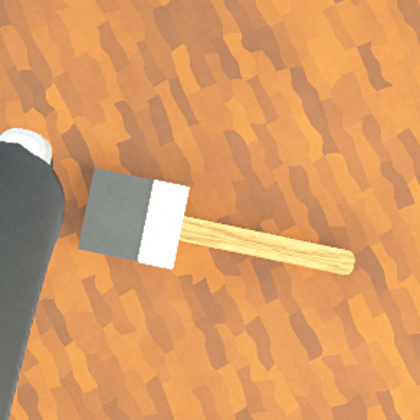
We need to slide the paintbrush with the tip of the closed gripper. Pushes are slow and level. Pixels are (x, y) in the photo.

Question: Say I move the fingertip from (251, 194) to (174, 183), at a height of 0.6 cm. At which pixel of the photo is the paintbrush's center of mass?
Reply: (182, 228)

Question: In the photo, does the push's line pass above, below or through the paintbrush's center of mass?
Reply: Above it

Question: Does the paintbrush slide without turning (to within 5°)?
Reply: No
